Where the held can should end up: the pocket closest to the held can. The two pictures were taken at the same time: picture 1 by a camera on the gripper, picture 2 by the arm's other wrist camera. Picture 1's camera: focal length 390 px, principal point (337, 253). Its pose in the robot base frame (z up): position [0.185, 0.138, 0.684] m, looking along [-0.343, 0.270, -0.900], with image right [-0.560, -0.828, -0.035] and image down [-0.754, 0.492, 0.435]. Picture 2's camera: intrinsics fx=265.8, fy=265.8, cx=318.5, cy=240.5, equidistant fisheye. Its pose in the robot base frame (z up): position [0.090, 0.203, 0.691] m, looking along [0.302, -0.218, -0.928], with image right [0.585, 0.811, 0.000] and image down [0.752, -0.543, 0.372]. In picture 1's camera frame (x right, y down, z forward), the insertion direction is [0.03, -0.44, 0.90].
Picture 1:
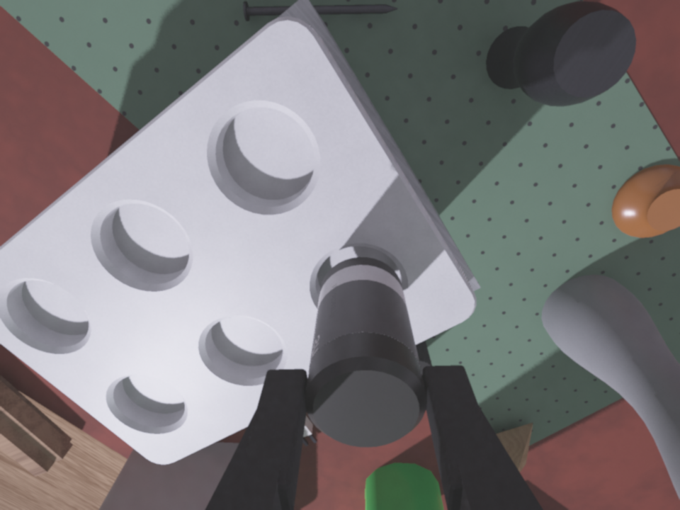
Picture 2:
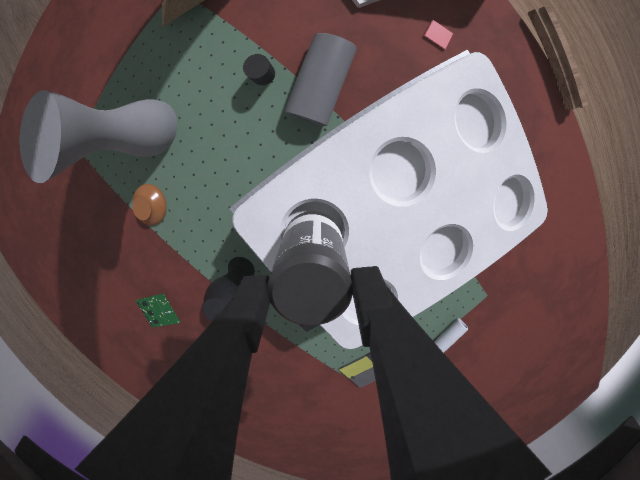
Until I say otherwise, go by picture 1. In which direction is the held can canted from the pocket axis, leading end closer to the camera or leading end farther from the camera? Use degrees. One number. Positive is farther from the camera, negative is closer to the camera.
0
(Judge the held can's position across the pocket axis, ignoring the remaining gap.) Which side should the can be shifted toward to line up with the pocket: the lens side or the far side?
the far side
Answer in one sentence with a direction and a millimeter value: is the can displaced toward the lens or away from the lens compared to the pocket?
It is displaced 1.1 mm toward the lens.
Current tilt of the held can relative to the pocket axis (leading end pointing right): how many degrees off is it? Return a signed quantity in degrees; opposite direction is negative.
0
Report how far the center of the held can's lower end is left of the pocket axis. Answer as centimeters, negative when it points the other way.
-0.09
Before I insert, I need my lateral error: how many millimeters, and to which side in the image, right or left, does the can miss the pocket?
0.9 mm, right
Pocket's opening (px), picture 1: (358, 288)
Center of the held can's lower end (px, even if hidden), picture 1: (361, 290)
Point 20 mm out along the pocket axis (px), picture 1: (359, 322)
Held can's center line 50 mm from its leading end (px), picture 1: (365, 406)
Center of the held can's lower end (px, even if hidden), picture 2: (312, 237)
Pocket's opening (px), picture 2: (314, 232)
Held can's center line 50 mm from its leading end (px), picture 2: (309, 293)
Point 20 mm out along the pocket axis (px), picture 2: (313, 248)
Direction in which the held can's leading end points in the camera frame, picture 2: [0.00, -0.37, 0.93]
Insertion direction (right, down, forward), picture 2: [0.00, -0.37, 0.93]
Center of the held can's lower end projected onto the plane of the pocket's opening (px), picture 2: (313, 234)
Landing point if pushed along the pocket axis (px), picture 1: (361, 285)
